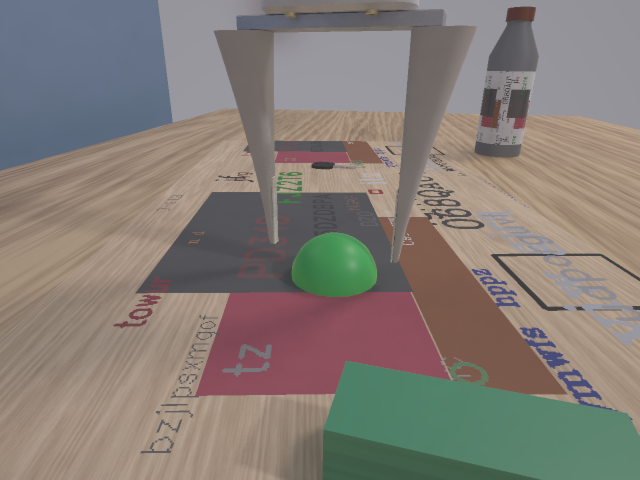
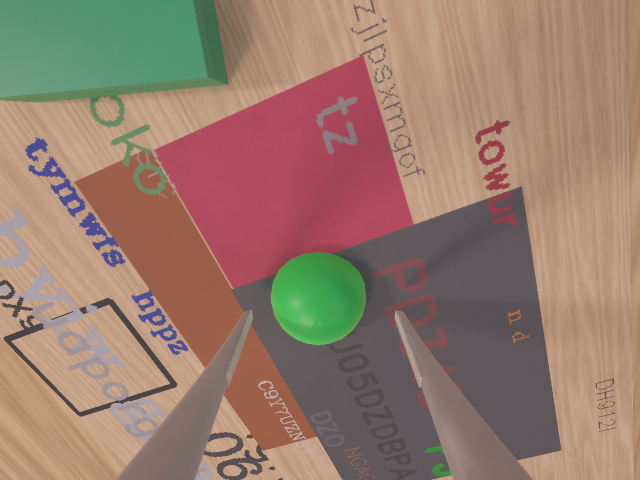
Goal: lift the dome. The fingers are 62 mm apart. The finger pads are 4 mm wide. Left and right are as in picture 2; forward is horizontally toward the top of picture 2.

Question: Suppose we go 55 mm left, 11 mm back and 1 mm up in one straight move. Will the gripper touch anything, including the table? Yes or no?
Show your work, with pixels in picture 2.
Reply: Path of the gripper's tip: (323, 314) to (200, 335)
Height above the table: 12 mm to 14 mm
After 16 mm, a finger hits the dome at (358, 317).
Answer: Yes
